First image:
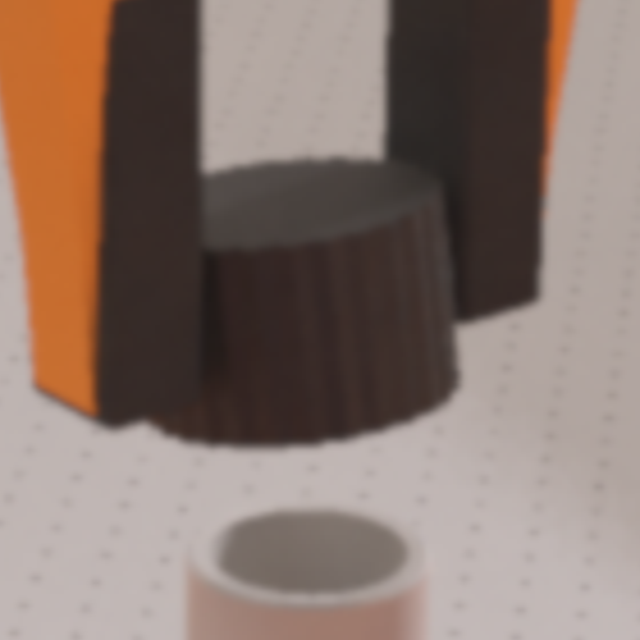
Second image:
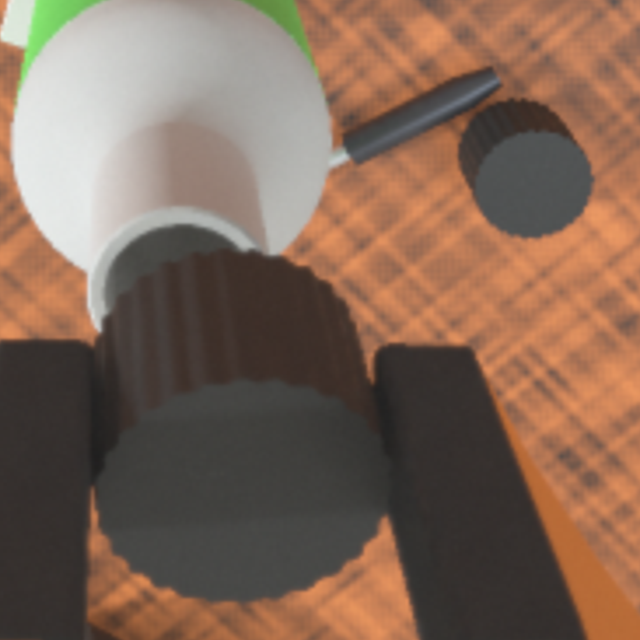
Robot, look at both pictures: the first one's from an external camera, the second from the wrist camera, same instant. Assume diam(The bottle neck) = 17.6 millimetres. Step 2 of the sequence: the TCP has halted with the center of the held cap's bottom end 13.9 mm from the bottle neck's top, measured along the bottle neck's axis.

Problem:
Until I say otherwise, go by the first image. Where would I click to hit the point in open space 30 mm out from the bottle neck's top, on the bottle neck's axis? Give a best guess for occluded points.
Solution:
(315, 157)

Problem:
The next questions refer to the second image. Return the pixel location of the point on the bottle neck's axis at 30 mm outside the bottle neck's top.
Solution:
(195, 525)

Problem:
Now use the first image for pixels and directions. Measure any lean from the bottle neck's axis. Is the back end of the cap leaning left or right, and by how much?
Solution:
Left, 7°

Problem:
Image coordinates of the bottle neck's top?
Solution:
(308, 551)

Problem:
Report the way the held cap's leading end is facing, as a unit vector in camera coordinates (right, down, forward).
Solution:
[0.10, 0.94, 0.34]

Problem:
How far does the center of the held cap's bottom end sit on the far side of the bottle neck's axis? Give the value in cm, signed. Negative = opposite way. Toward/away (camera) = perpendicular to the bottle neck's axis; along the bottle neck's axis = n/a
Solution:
-0.43

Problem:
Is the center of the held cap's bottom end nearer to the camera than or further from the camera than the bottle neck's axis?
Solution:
nearer

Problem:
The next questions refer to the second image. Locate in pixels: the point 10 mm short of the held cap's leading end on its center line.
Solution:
(238, 451)

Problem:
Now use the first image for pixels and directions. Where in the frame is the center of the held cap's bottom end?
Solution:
(302, 397)

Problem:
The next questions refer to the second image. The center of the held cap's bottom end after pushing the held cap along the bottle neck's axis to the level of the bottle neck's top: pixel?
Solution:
(215, 266)

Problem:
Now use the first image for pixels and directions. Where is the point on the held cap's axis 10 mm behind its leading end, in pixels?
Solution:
(286, 259)

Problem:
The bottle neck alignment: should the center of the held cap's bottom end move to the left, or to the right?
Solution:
right

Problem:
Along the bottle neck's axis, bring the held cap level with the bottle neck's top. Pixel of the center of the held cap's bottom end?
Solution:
(299, 576)

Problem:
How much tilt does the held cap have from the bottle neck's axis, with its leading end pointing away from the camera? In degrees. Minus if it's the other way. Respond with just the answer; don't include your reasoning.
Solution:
-5

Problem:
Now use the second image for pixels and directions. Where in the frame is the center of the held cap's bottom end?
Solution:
(225, 356)

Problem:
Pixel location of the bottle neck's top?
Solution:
(180, 294)

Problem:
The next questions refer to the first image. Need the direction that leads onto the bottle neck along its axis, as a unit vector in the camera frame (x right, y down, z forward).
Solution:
[-0.02, 0.91, 0.42]
